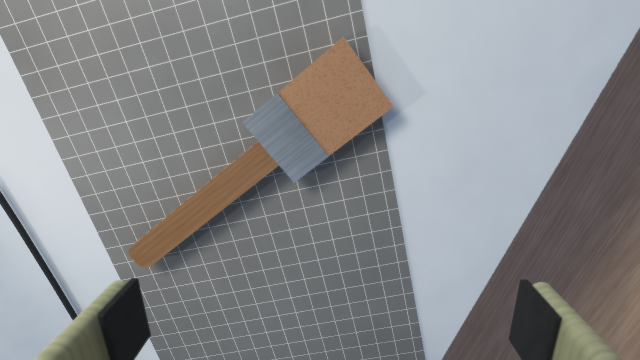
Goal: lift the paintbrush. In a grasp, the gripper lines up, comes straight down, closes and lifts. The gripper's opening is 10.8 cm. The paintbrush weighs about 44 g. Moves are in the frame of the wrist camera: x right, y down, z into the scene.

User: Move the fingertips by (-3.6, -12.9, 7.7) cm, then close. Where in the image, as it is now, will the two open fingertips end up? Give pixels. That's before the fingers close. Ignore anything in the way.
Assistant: (151, 6) and (357, 0)

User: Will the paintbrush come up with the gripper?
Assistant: No
